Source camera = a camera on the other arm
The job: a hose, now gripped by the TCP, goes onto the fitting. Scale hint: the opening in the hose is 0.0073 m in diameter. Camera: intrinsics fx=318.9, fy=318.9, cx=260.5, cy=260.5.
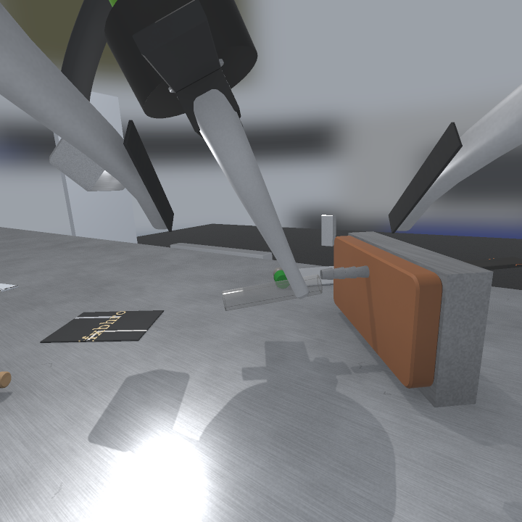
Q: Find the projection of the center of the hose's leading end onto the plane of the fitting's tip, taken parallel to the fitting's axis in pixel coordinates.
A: (321, 284)

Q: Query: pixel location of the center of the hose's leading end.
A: (319, 284)

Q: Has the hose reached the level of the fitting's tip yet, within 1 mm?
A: Yes

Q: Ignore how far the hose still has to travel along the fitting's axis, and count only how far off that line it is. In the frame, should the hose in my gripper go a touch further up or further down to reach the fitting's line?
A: up

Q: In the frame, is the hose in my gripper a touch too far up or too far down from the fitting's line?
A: down

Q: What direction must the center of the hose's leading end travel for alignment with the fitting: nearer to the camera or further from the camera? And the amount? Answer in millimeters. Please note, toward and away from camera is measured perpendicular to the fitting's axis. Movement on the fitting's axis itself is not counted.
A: Unclear from this view: somewhere between 5.0 mm nearer and 5.0 mm further. I'd look again from closer, or from another side.

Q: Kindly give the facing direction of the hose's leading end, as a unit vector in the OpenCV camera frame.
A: [0.98, -0.17, 0.04]

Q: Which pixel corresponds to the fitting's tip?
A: (321, 274)

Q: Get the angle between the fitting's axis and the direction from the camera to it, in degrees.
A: 75.8

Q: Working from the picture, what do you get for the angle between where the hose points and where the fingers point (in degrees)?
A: 72.8

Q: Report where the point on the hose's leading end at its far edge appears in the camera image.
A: (317, 284)

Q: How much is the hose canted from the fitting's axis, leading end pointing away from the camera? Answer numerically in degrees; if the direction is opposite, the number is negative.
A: -1.8

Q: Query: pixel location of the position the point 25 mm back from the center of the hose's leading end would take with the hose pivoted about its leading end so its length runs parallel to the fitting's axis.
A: (275, 286)

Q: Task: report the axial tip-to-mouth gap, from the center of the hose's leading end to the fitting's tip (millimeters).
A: 0.8

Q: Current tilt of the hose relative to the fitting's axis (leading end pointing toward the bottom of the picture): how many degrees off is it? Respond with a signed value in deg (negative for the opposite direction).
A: -6.4
